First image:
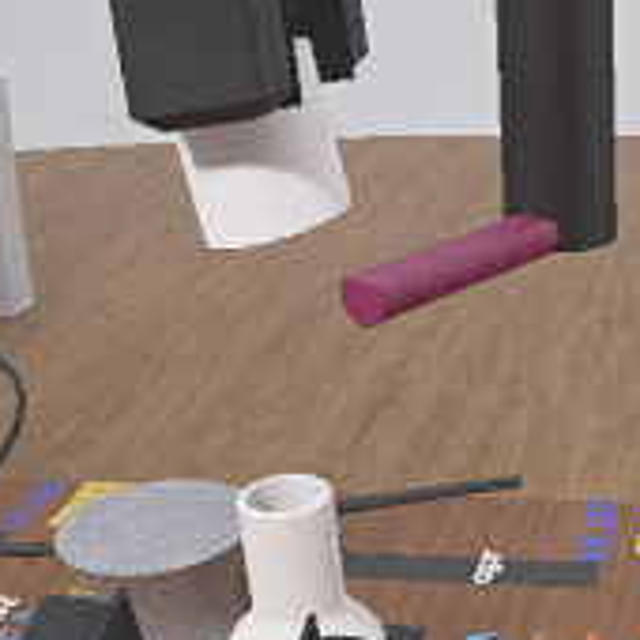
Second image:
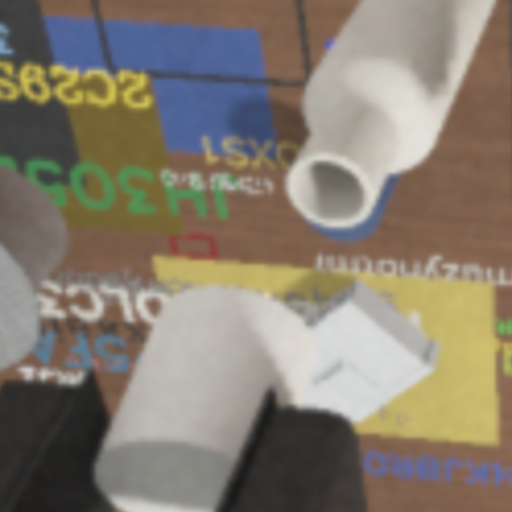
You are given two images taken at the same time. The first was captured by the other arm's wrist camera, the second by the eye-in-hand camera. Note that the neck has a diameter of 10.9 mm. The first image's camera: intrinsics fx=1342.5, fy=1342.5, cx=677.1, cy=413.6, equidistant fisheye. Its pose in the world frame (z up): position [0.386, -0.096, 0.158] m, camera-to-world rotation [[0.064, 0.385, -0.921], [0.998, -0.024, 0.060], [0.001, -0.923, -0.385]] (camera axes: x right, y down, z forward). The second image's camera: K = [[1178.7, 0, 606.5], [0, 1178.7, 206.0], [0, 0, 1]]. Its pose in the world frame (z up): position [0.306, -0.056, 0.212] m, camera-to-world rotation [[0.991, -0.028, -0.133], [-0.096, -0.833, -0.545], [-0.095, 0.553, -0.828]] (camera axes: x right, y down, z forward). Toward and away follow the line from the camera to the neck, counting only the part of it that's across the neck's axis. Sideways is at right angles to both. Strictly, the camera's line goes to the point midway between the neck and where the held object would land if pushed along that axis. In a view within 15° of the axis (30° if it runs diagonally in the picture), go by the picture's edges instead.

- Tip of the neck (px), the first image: (284, 494)
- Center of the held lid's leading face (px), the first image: (279, 224)
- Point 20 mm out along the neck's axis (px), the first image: (263, 324)
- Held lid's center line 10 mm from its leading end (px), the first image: (253, 132)
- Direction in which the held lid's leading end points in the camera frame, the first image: [0.19, 0.89, 0.41]
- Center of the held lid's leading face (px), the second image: (238, 335)
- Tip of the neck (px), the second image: (329, 191)
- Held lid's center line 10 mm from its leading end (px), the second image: (209, 417)
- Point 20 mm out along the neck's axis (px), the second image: (276, 290)
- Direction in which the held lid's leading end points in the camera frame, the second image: [0.05, -0.70, 0.71]
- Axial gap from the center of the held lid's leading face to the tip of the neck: 31.0 mm
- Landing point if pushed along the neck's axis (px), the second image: (328, 172)
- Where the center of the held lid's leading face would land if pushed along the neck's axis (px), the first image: (308, 495)

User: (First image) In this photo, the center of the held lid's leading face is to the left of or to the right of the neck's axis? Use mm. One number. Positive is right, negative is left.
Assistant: 2.7

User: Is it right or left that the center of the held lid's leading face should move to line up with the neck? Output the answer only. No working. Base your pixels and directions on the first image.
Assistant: Left

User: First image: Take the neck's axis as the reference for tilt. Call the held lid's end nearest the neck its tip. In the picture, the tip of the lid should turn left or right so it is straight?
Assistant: left

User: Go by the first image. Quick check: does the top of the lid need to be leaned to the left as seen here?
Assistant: No.

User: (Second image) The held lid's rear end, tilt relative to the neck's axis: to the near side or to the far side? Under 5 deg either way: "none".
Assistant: Far side

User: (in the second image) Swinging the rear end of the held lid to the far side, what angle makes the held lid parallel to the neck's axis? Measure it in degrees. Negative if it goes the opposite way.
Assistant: -8
